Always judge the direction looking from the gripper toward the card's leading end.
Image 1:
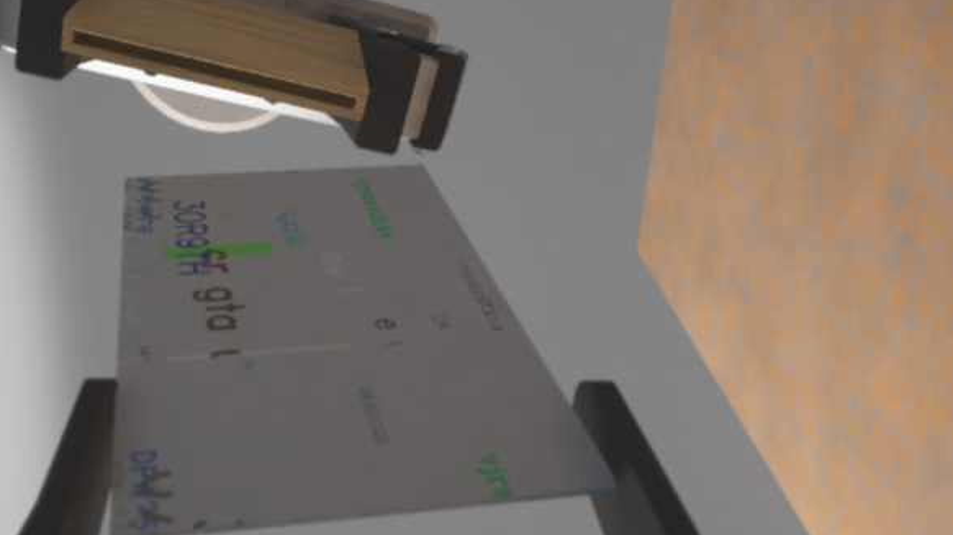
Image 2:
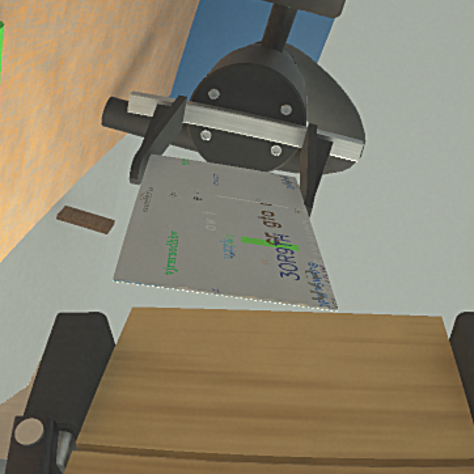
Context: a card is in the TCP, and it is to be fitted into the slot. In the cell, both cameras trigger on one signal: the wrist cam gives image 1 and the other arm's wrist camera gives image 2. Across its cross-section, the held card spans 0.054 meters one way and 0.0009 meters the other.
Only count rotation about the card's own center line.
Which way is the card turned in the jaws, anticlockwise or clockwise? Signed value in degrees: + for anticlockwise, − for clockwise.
0
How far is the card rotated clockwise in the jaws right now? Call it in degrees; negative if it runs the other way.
0
